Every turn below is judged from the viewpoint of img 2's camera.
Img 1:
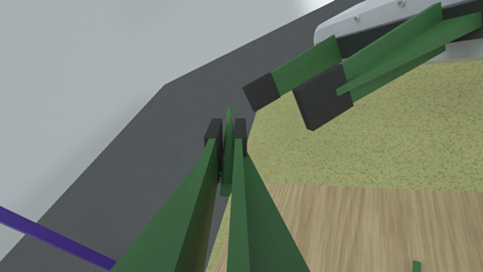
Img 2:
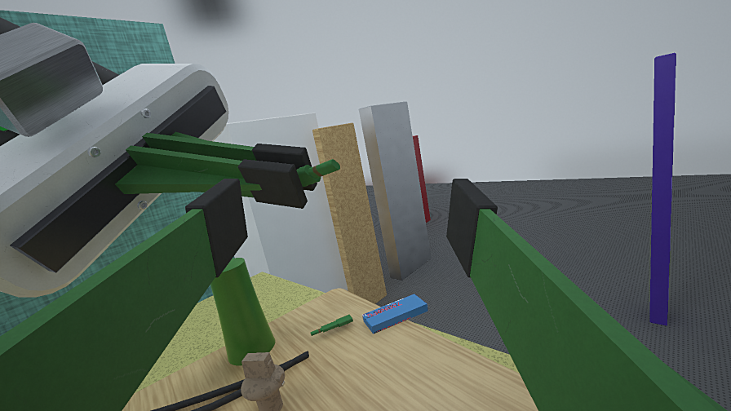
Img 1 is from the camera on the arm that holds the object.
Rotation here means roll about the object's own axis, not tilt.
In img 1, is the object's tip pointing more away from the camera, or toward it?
away
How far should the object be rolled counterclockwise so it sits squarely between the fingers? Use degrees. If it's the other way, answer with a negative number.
-12.5
